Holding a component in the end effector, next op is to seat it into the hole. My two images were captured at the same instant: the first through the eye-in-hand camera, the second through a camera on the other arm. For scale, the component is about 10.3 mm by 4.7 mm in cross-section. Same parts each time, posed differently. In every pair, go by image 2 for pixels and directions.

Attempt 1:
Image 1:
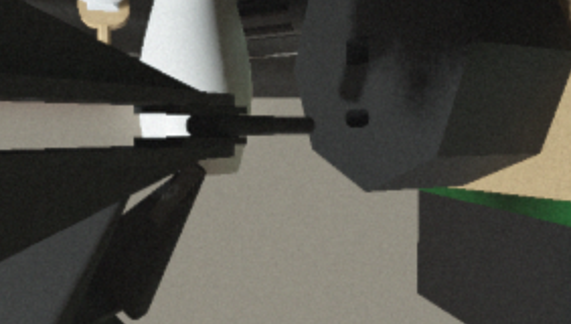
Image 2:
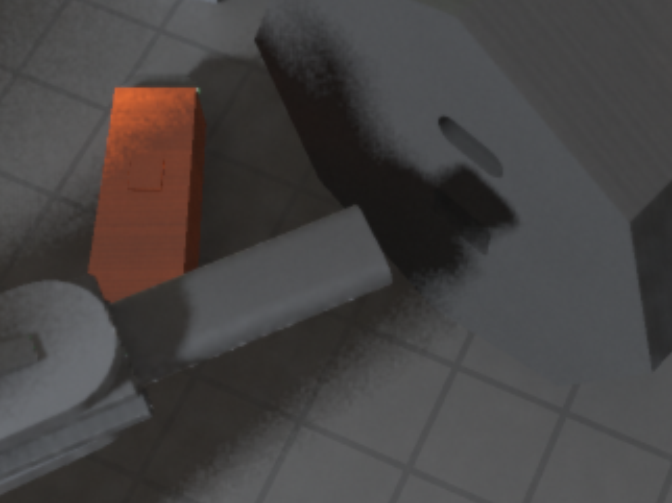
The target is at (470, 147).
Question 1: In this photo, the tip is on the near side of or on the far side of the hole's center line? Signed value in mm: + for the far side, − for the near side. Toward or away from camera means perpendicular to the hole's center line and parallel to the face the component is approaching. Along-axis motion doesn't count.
-2.5
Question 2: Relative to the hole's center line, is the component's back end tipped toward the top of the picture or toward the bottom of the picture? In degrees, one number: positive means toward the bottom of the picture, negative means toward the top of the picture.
-20
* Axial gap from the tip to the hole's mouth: 18.2 mm

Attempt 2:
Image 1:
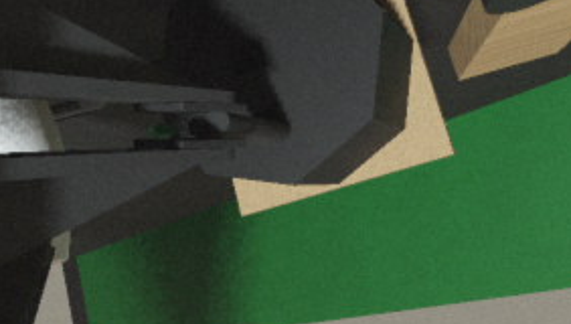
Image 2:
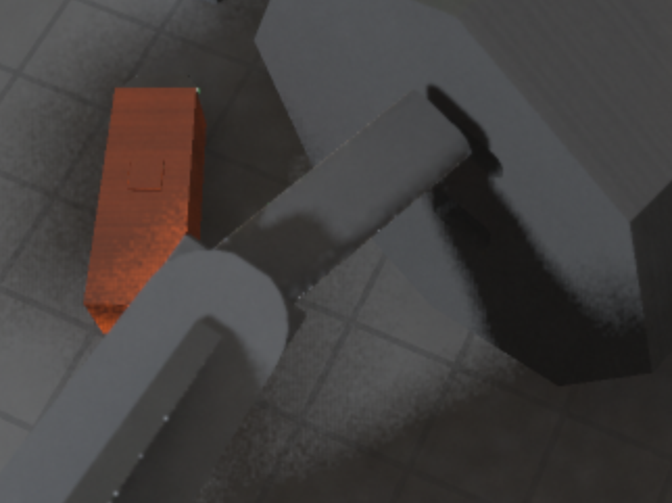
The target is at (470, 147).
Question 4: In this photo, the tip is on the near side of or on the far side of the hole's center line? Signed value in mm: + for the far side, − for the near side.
-3.8
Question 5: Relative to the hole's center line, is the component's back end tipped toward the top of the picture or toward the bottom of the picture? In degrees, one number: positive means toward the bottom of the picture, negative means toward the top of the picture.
-3
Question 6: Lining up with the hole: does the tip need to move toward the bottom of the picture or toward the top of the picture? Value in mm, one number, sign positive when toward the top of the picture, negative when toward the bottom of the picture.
-4.5
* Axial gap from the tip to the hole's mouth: 2.9 mm

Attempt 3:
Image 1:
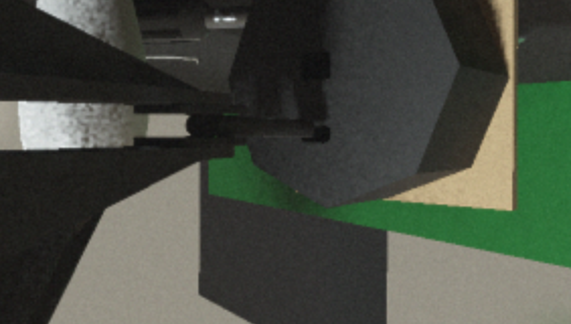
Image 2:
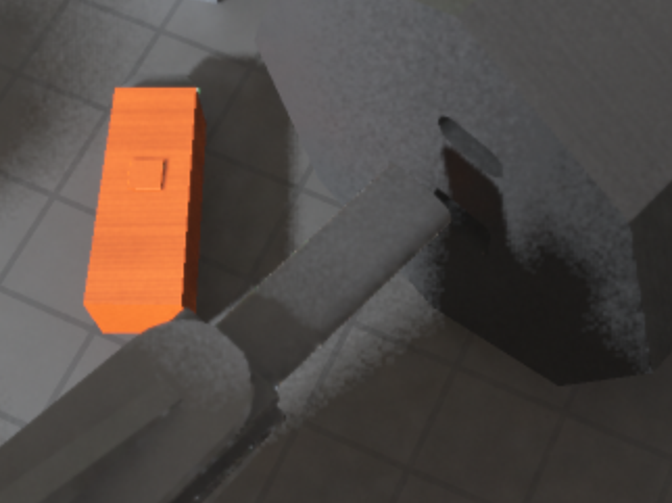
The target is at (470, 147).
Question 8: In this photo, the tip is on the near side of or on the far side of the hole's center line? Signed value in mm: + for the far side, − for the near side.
1.4
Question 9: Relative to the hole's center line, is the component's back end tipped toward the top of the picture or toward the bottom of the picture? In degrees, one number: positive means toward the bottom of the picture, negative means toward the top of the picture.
0
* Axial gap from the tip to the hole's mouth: 8.2 mm

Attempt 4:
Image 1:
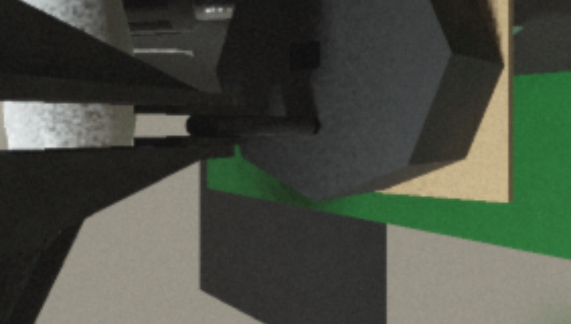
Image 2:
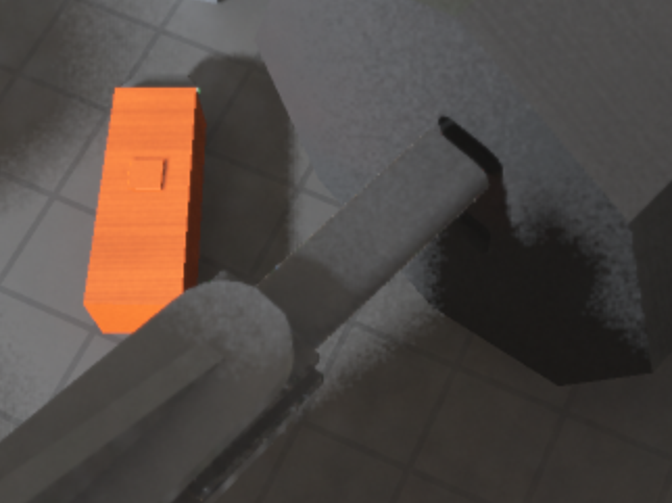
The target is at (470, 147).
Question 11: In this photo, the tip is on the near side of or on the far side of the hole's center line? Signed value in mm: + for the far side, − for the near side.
0.0
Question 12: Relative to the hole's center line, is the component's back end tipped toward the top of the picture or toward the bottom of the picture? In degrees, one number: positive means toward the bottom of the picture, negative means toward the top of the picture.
0
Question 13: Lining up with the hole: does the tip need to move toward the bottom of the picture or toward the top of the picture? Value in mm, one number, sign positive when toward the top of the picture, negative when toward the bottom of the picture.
0.0
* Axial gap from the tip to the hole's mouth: 2.4 mm

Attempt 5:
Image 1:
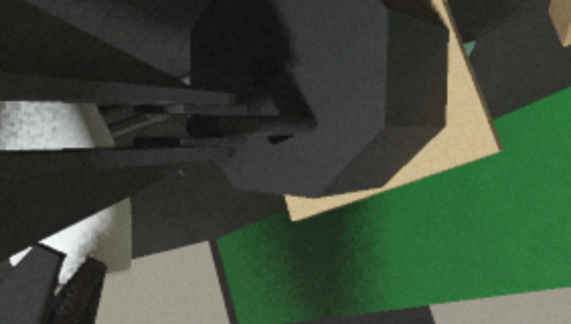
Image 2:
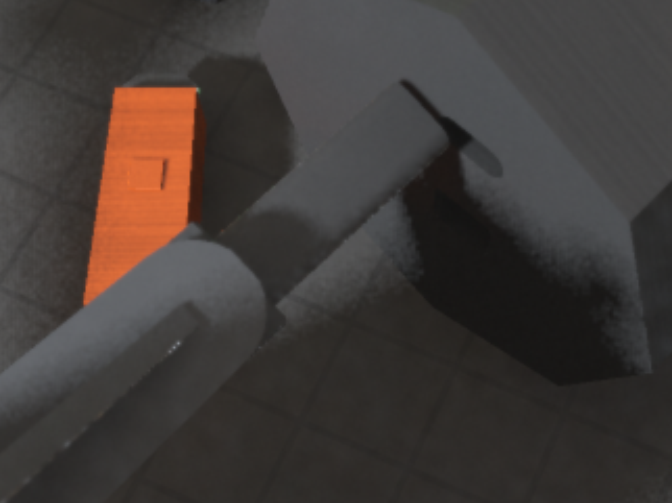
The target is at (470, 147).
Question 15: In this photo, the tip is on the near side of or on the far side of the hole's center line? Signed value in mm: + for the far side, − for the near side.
2.0
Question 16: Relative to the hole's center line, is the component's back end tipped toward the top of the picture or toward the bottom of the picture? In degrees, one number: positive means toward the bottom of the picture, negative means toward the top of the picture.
0
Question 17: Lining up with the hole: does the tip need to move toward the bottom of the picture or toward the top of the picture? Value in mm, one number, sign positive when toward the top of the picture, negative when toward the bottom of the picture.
-6.9
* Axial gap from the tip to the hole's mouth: 1.4 mm
